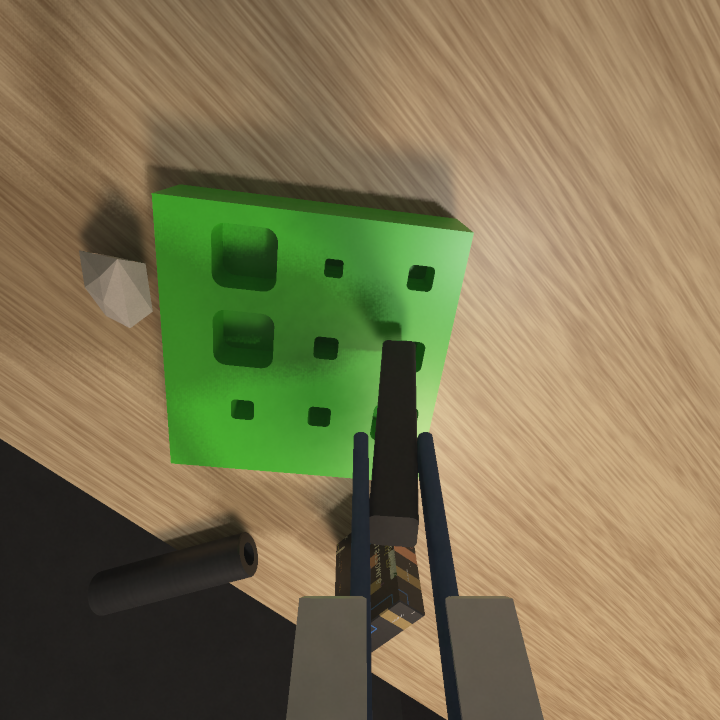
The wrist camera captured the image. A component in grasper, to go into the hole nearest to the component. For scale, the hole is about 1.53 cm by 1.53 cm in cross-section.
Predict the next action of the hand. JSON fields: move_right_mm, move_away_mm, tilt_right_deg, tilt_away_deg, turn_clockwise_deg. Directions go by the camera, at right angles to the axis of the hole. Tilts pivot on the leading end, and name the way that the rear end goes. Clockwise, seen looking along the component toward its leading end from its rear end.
{"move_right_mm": 3.0, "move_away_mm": 8.1, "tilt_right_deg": 8, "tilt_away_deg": -8, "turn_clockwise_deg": 7}
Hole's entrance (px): (406, 356)
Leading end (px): (398, 354)
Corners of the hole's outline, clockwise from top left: (392, 339), (426, 342), (420, 373), (386, 370)
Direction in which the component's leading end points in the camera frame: [0.09, -0.59, 0.80]
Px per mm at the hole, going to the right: 2.3
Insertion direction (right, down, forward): [-0.02, -0.44, 0.90]
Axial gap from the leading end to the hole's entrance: 12.1 mm
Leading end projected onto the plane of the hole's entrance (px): (395, 342)
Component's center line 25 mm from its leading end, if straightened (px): (404, 383)
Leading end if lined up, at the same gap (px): (409, 369)
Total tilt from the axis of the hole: 12°
